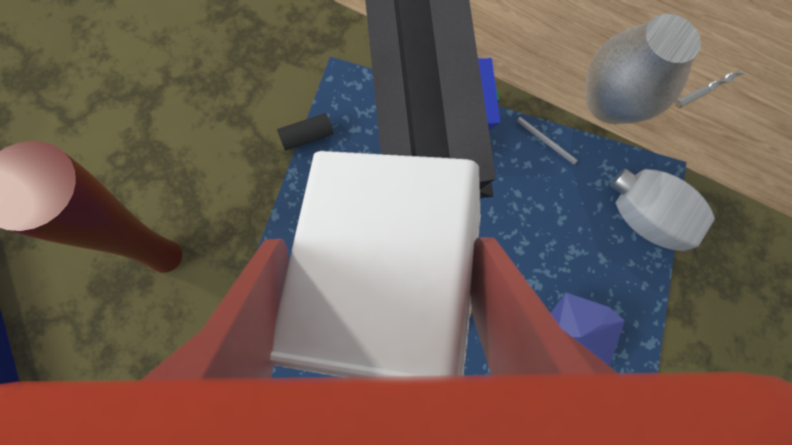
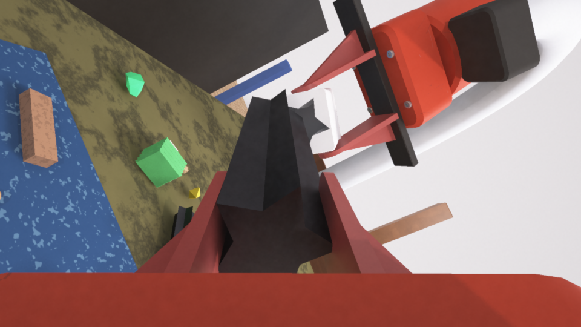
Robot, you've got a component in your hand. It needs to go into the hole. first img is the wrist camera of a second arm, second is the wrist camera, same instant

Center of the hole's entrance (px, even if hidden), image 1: (404, 187)
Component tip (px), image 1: (445, 195)
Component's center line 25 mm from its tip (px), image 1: (433, 104)
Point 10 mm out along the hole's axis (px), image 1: (410, 149)
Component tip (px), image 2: (274, 115)
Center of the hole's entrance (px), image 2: (301, 124)
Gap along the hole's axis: 4.3 mm
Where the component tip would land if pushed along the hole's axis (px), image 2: (275, 114)
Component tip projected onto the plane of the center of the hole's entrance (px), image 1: (443, 211)
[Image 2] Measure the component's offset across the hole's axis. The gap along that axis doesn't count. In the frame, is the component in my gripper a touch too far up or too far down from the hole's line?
up
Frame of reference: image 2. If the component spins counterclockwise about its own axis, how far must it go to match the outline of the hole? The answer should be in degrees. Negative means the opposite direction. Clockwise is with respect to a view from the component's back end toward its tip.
-1
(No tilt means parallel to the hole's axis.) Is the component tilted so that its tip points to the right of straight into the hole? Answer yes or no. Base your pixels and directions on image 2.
no
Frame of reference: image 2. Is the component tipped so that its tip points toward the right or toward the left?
Its tip points toward the left.
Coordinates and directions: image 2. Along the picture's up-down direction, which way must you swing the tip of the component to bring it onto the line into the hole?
Downward
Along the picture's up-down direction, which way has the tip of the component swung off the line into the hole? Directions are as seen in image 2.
Upward
